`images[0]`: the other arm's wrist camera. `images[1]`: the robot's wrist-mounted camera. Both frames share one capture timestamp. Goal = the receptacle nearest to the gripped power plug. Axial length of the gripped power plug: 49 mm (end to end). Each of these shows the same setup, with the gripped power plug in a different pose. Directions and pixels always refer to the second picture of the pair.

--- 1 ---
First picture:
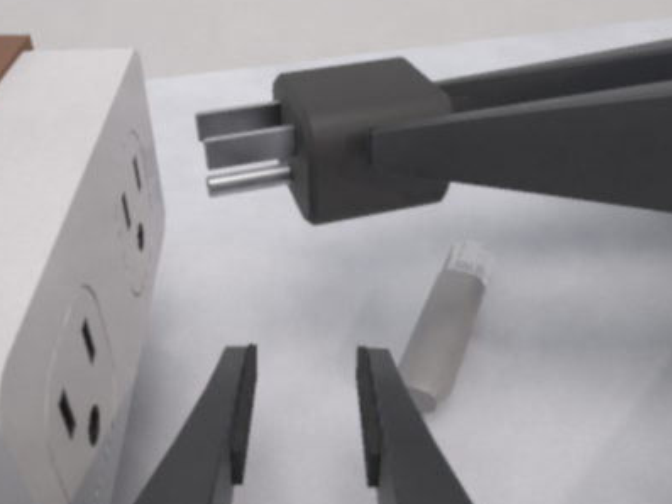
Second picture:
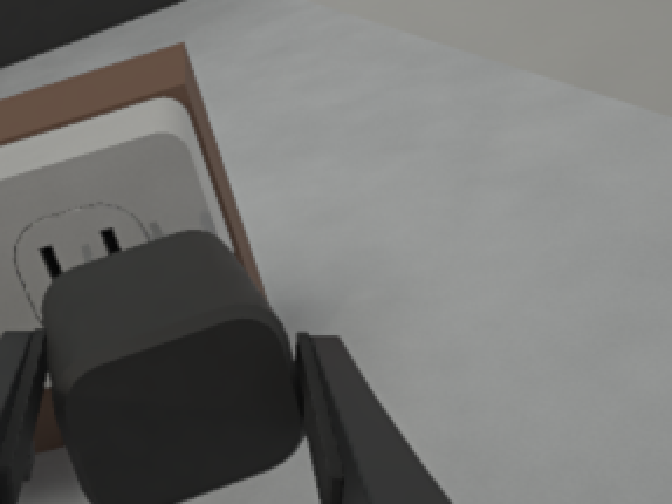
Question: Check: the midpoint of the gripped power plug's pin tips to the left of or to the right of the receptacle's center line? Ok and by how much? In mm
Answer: right, 7.5 mm
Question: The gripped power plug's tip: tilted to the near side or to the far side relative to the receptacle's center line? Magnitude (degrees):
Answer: far side, 7°
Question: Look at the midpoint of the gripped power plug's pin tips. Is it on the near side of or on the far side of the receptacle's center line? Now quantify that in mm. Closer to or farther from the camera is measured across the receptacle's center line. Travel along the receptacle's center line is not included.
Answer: near side, 9.0 mm
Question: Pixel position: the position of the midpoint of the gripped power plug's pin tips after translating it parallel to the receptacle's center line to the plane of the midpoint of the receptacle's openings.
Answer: (134, 242)

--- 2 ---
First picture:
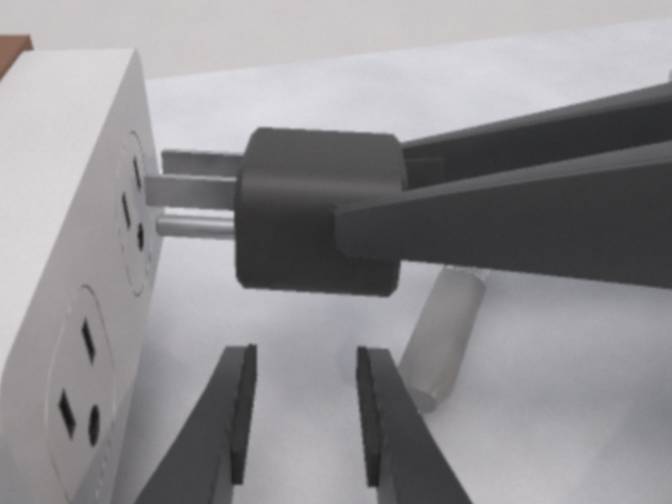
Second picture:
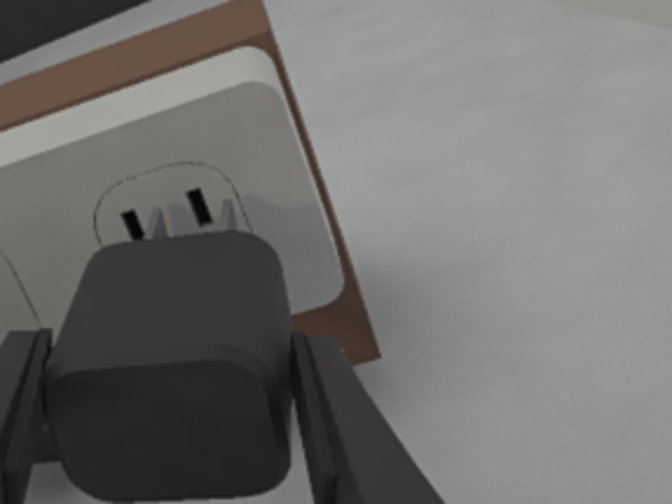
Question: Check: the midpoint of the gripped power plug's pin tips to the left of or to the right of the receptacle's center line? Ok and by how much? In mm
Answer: right, 4.5 mm
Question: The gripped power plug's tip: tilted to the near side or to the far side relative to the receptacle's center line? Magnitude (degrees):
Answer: near side, 4°
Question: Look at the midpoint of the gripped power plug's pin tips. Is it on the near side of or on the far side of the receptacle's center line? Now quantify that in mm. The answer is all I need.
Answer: near side, 1.8 mm
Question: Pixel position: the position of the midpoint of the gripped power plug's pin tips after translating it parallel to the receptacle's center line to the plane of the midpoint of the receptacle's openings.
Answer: (201, 234)
